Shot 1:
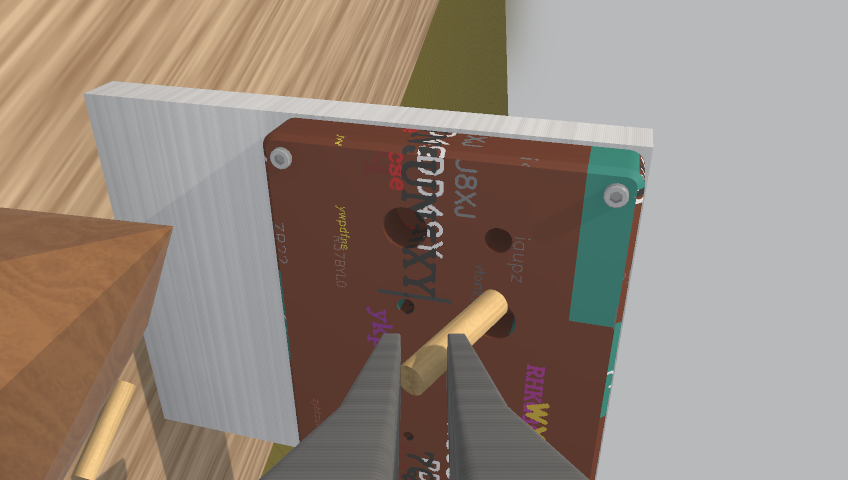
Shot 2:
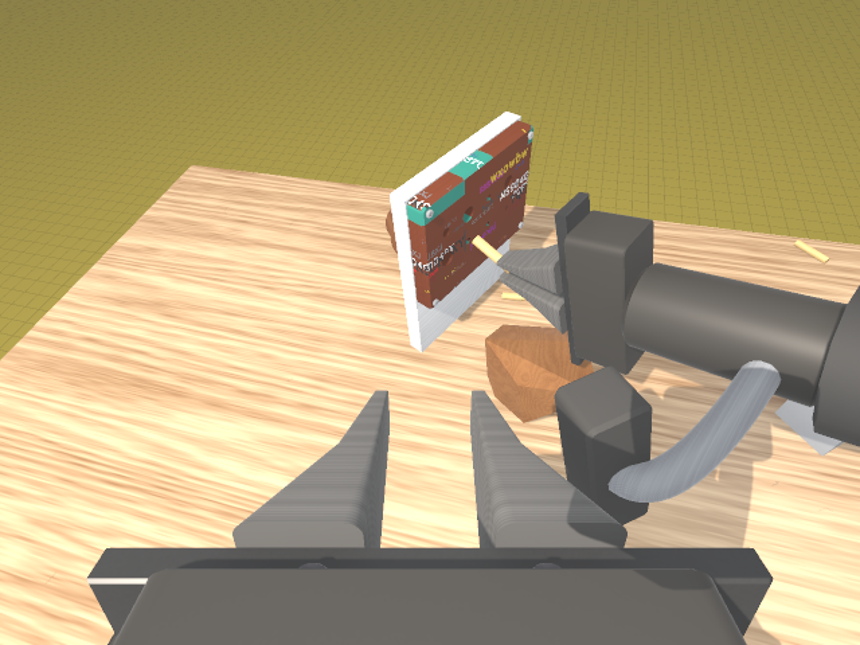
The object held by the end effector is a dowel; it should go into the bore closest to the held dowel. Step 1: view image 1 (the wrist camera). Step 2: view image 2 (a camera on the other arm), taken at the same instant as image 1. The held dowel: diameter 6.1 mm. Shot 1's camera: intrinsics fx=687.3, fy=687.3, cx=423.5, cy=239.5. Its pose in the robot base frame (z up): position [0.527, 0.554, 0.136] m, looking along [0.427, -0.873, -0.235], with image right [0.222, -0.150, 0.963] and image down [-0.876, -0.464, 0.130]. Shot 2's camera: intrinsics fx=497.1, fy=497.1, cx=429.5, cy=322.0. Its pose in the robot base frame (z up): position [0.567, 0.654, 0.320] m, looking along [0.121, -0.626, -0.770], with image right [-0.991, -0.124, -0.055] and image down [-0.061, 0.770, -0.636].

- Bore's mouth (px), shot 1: [498, 240]
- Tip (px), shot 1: [494, 302]
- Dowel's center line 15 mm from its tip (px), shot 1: [453, 340]
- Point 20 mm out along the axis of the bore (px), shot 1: [480, 287]
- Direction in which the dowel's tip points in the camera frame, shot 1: [0.59, -0.41, 0.70]
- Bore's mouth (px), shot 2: [446, 232]
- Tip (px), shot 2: [475, 239]
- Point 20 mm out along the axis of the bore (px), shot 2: [471, 245]
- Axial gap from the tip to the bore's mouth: 20.3 mm
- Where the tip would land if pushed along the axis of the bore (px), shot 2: [449, 226]
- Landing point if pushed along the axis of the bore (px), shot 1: [510, 254]
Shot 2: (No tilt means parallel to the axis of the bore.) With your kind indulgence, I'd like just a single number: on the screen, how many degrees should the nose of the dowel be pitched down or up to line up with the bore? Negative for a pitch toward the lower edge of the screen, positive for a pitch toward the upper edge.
-13°
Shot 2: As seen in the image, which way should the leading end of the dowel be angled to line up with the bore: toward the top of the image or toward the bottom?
bottom
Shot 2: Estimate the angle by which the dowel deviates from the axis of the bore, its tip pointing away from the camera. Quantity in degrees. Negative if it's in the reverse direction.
-16
